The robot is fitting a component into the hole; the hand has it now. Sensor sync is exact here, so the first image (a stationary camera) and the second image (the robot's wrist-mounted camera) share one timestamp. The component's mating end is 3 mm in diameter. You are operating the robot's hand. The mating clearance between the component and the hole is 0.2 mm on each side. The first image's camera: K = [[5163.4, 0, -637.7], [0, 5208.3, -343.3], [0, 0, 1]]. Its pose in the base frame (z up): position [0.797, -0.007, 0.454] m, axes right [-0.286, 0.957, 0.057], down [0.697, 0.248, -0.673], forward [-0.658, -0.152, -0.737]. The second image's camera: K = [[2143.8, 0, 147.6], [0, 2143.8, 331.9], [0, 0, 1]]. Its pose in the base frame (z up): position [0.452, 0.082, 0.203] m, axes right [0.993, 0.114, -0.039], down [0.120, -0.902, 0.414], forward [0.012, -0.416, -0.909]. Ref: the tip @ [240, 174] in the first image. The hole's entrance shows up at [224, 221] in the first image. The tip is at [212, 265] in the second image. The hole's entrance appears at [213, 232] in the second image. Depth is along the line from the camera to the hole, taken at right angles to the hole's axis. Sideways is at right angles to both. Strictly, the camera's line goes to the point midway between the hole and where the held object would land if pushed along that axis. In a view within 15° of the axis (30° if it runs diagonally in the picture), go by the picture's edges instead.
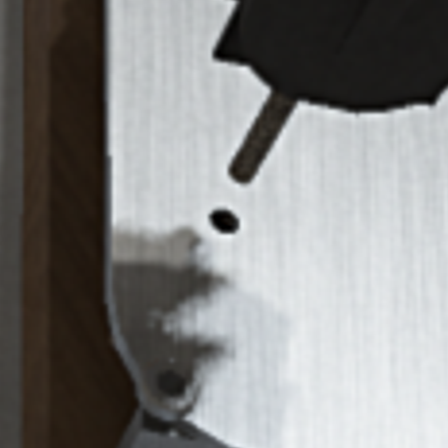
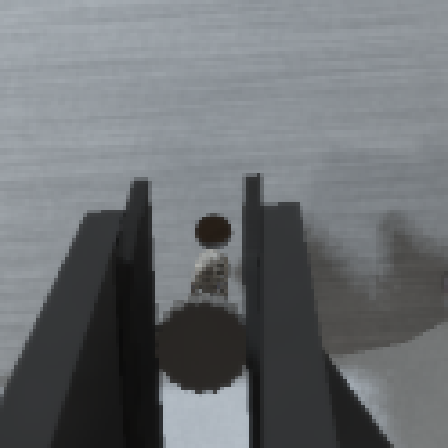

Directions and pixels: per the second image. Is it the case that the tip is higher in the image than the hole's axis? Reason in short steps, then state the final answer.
Tip at [212, 265], hole at [213, 232]
Gap along the axis ≈ 8.1 mm
Pushed straight in, it lands at [214, 242]
Its miss has a component of 10.1 px down in the image
Scale that way ≈ 10.9 px/mm
Offset = 10.1 / 10.9 = 0.9 mm
So: No
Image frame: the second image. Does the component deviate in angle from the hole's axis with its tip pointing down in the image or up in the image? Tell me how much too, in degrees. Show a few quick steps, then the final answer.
Tip at [212, 265]
20 mm back along its center line: [205, 327]
If it were straight, that would be at [206, 333]
The difference has a component of 5.5 px up in the image
At about 12.51 px/mm, that's 5.5 / 12.51 = 0.4 mm
Its tail end leans asin(0.4 / 20) = 1° that way, so its tip points down in the image
So: 1° down
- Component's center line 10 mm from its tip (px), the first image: [273, 116]
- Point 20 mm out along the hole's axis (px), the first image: [286, 106]
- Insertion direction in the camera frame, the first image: [-0.19, 0.65, 0.73]
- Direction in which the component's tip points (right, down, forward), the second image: [0.06, -0.27, 0.96]
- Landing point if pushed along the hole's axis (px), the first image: [215, 219]
